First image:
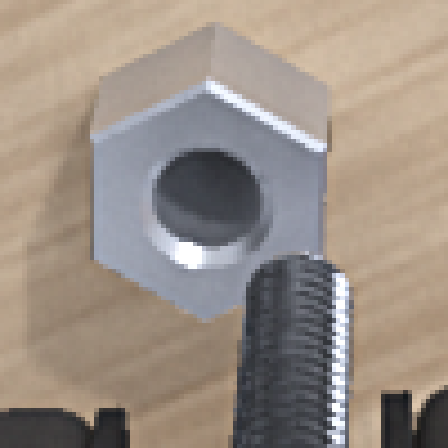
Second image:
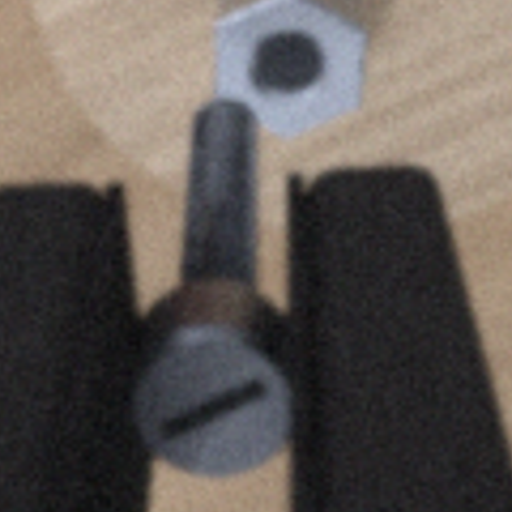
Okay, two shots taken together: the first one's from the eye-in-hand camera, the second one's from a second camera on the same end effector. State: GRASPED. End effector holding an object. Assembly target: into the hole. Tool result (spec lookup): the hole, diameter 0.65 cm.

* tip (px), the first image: [299, 294]
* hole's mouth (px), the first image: [206, 206]
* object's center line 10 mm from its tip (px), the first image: [291, 428]
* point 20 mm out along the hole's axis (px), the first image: [177, 446]
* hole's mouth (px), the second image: [289, 67]
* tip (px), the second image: [225, 126]
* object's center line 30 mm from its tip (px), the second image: [213, 401]
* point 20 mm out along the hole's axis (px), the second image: [292, 221]
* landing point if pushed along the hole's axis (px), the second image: [228, 68]
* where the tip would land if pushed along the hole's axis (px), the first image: [303, 204]
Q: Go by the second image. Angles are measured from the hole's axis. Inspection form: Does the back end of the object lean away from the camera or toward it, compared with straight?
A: The back end leans 3° toward the camera.
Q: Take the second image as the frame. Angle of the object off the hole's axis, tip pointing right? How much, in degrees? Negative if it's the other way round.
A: 0
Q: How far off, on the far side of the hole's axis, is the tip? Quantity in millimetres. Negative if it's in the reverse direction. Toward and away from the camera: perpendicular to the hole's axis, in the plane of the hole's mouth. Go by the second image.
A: 0.3
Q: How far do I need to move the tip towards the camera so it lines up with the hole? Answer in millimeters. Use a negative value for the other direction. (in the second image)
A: 0.3
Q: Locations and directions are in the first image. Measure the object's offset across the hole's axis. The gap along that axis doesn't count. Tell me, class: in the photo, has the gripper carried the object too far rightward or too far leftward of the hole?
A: It has carried it too far rightward.
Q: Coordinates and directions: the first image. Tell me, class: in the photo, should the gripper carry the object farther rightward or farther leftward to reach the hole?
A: It should carry it farther leftward.
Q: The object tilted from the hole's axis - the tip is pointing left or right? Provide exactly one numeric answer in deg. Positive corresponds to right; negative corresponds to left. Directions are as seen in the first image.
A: 0
